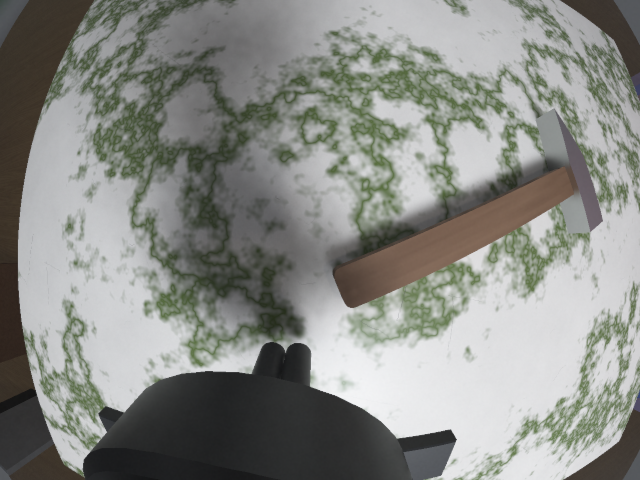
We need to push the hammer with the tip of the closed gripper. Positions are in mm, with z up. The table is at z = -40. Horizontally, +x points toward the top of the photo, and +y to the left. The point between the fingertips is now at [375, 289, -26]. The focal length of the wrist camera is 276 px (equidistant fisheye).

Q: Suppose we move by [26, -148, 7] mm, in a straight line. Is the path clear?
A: Yes

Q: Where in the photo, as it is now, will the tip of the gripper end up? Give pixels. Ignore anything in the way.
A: [531, 293]

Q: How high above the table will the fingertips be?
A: 21 mm

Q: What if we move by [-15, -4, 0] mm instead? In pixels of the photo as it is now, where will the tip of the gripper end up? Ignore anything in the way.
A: [294, 377]

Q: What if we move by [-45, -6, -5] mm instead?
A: [299, 415]

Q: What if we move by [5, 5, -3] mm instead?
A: [277, 341]

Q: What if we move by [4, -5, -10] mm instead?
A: [296, 339]

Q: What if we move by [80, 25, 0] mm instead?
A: [239, 201]
